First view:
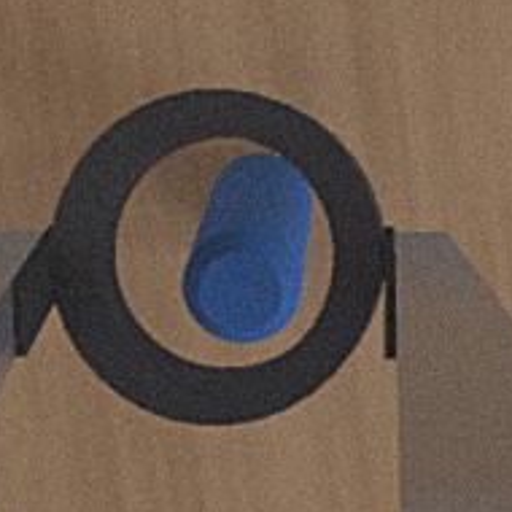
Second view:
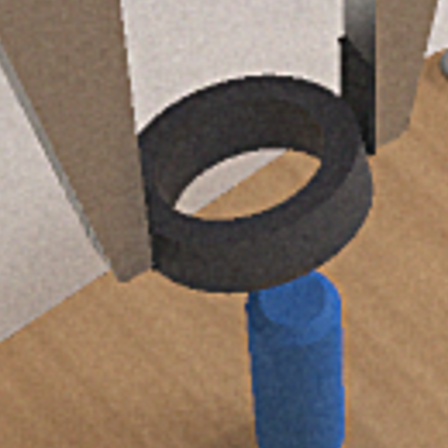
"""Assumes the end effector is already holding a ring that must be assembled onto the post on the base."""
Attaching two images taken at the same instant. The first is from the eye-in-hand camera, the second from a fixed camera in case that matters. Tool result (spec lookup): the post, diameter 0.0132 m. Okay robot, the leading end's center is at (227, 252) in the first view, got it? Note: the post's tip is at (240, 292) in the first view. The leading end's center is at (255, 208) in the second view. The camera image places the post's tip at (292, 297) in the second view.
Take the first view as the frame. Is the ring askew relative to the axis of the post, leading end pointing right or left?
Right
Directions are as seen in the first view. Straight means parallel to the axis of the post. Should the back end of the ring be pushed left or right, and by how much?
Right, 7°
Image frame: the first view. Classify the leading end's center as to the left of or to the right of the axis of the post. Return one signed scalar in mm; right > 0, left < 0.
-2
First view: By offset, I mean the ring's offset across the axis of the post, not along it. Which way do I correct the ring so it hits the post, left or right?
right
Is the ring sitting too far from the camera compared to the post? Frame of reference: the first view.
No
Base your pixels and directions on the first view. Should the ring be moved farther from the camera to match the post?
Yes
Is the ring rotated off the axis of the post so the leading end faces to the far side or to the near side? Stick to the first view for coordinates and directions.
Far side
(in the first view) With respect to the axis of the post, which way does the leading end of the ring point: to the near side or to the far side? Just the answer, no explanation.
Far side
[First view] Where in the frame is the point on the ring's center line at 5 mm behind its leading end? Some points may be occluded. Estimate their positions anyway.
(219, 254)
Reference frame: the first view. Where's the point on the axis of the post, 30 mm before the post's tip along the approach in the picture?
(213, 402)
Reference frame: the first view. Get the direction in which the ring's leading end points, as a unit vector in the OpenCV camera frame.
[0.10, 0.09, 0.99]
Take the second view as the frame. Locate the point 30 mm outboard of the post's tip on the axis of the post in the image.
(285, 162)
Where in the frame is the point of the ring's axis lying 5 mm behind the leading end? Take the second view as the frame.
(246, 180)
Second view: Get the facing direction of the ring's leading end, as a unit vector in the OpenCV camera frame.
[0.19, 0.61, 0.77]
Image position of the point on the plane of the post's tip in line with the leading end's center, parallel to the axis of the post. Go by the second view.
(259, 256)
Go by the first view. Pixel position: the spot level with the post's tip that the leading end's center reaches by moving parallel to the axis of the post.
(236, 219)
